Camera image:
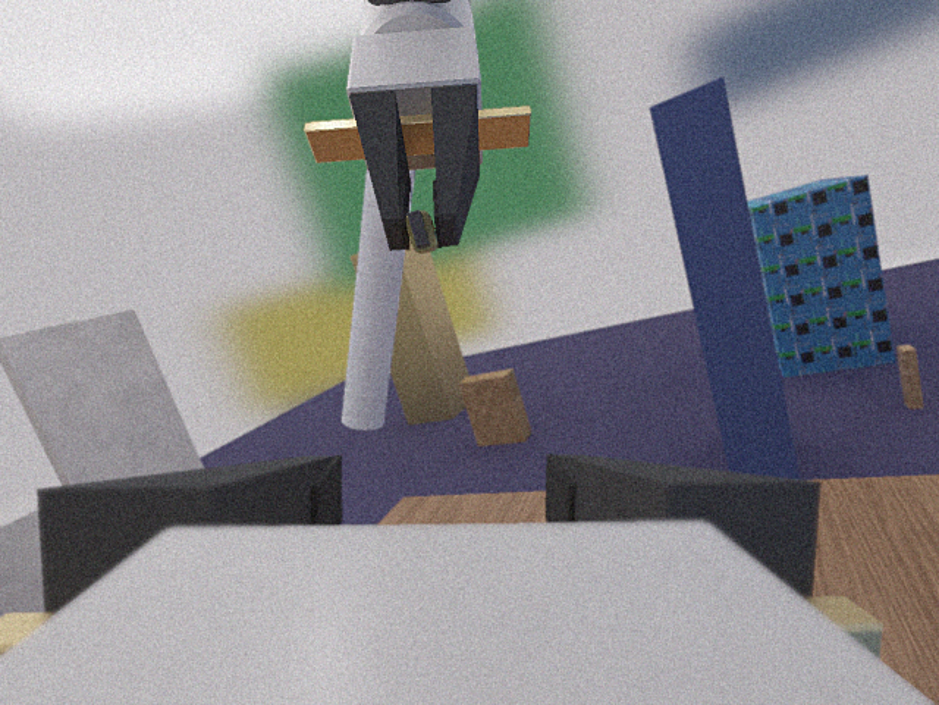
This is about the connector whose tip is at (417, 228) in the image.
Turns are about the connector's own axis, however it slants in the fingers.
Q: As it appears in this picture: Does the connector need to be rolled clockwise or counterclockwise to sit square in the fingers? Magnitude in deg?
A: 10.7° clockwise
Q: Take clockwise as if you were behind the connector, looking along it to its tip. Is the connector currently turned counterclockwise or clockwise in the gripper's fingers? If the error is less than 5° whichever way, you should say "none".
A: clockwise
